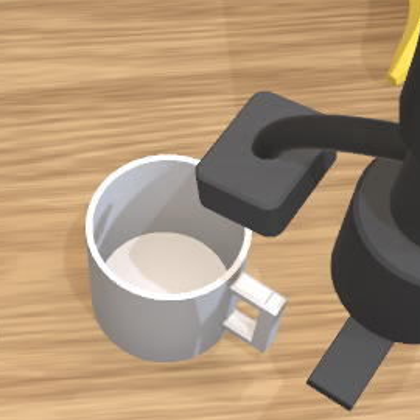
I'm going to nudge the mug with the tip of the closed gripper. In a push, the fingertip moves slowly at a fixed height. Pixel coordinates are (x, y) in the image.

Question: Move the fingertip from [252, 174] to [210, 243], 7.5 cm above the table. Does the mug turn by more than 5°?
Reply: Yes.
